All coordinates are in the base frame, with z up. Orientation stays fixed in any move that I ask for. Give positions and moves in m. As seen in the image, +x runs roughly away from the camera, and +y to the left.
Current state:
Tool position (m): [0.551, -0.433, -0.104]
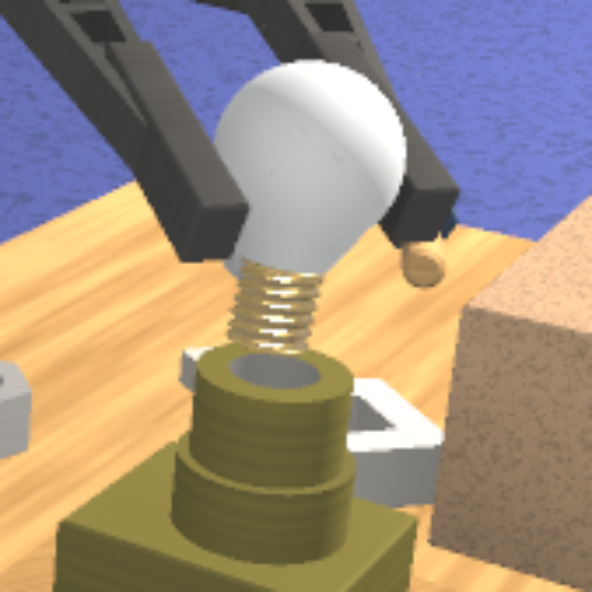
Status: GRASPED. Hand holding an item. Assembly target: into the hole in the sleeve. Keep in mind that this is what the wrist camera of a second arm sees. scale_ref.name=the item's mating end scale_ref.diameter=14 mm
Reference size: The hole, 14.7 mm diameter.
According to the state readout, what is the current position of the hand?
[0.551, -0.433, -0.104]

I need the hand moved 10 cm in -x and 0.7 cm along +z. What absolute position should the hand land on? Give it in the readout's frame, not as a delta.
[0.451, -0.433, -0.097]
